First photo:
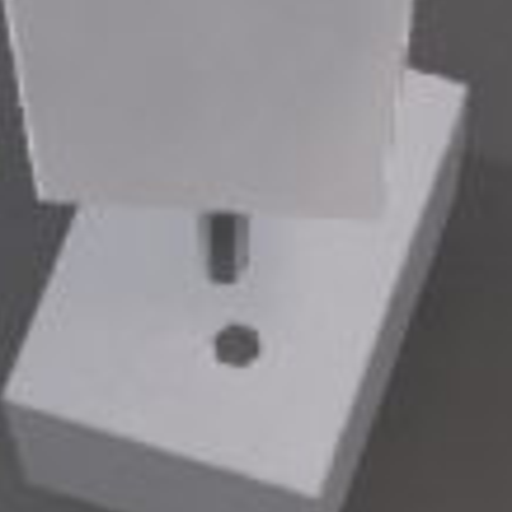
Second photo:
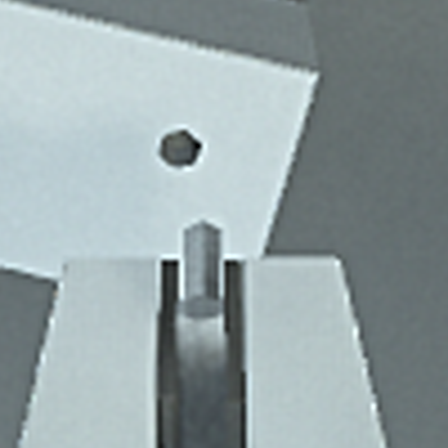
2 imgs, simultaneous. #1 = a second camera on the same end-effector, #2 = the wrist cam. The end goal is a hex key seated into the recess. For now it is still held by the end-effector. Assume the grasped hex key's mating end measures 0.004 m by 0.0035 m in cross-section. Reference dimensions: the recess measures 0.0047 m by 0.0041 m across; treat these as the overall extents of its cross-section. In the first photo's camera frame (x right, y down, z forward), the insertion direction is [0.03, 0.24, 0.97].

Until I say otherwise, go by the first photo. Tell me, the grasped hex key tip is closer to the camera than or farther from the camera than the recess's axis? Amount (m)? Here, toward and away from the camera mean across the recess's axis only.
Closer, 0.0019 m

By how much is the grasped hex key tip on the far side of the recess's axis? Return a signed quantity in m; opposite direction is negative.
-0.0019
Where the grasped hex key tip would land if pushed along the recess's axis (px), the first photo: (229, 365)
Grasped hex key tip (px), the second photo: (203, 238)
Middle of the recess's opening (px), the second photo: (179, 149)
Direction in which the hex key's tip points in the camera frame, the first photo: [0.00, 0.26, 0.97]
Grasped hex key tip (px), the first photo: (223, 265)

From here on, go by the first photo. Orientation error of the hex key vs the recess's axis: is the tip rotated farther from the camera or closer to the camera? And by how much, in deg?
Closer, 1 degree
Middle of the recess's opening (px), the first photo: (237, 345)
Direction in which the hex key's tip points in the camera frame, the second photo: [0.11, -0.31, 0.95]
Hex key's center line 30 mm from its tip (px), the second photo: (203, 400)
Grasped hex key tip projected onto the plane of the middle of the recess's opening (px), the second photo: (199, 153)
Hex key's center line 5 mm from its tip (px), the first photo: (223, 234)
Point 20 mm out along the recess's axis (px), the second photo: (182, 238)

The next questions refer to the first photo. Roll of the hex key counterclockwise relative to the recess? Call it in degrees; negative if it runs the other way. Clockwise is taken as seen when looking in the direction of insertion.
15
